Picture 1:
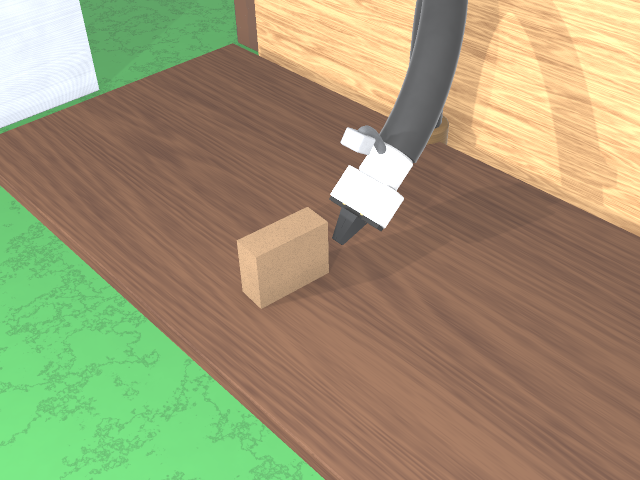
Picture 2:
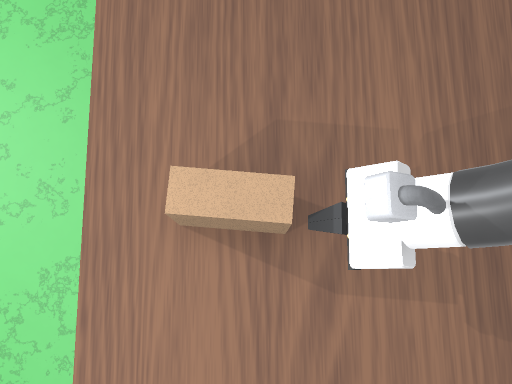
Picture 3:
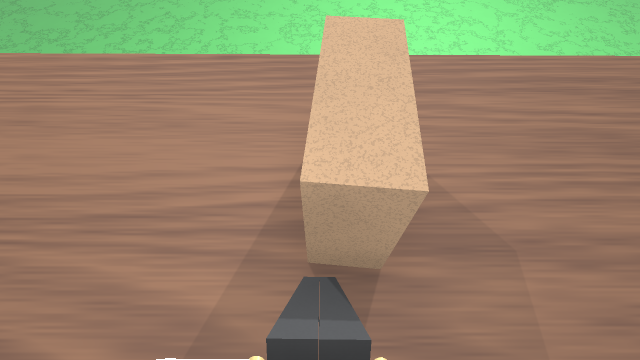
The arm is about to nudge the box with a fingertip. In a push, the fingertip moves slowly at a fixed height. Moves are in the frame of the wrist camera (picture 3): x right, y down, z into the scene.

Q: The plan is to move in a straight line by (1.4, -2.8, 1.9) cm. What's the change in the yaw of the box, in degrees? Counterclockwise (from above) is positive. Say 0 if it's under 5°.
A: 0

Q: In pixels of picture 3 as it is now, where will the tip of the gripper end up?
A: (345, 220)

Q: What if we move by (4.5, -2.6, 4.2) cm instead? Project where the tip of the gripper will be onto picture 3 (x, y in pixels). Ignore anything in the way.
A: (394, 217)

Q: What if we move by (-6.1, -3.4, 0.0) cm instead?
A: (184, 213)

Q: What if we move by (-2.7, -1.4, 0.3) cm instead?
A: (262, 255)
